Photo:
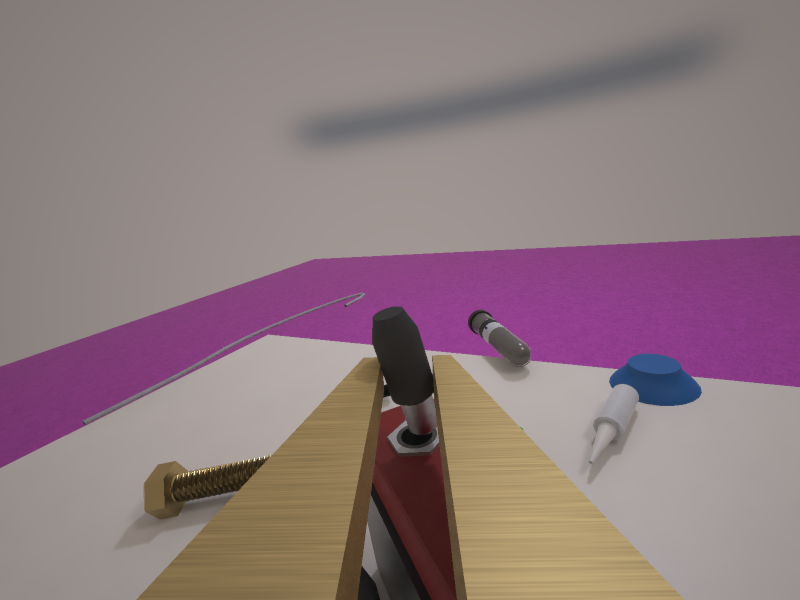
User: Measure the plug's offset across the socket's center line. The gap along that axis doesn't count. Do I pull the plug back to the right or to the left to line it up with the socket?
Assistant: left

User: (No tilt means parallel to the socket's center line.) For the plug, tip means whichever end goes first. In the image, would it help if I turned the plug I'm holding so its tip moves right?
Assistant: No

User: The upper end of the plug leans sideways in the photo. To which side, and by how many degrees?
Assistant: Left, 8°

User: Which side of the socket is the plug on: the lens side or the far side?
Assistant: the lens side

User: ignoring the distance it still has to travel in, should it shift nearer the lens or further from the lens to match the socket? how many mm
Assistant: further from the lens, 2.2 mm

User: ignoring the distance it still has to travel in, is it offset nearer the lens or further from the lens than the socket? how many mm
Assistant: nearer the lens, 2.2 mm

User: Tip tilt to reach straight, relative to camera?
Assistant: 2° toward the camera.

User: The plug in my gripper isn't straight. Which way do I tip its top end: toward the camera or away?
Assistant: Away from the camera.

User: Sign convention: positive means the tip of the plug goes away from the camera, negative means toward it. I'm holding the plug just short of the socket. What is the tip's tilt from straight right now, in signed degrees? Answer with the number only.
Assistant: 2
